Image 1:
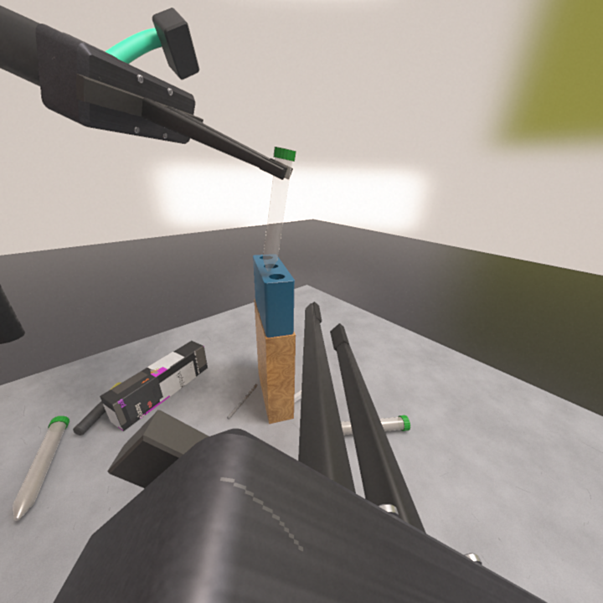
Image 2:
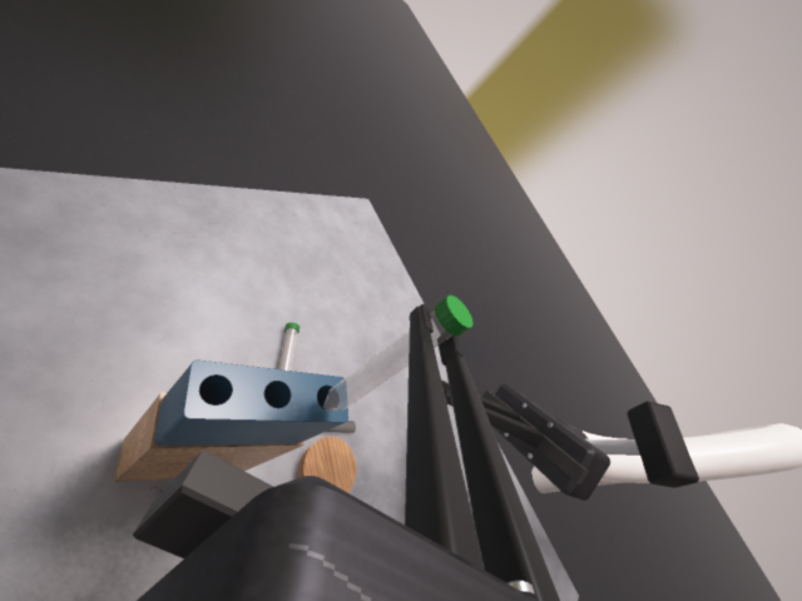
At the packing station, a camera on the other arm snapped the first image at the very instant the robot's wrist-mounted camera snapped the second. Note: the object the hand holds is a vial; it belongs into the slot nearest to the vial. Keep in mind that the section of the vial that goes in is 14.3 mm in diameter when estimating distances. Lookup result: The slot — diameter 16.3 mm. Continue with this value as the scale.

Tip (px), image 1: [268, 270]
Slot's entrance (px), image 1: [277, 276]
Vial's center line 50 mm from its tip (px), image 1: [275, 220]
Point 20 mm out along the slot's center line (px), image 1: [276, 257]
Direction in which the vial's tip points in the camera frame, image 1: [-0.19, 0.86, 0.47]
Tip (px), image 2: [326, 407]
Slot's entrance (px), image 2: [328, 397]
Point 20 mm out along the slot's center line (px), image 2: [345, 388]
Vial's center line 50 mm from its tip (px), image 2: [379, 368]
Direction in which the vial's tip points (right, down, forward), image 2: [-0.68, 0.56, 0.48]
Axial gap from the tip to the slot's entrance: 4.9 mm
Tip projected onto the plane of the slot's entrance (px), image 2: [321, 409]
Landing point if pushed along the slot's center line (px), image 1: [268, 275]
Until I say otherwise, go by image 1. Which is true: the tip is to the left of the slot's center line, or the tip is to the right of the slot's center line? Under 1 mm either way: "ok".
Left
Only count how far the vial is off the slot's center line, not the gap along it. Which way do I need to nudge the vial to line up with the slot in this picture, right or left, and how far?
Right, 8.4 mm
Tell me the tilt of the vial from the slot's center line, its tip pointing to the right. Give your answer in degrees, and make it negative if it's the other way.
-9
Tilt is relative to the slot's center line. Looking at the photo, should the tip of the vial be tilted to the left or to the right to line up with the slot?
To the right.
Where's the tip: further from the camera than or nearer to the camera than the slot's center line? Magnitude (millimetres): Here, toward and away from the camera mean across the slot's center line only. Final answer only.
Further, 3.4 mm
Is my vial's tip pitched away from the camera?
Yes.
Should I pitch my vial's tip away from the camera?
No.
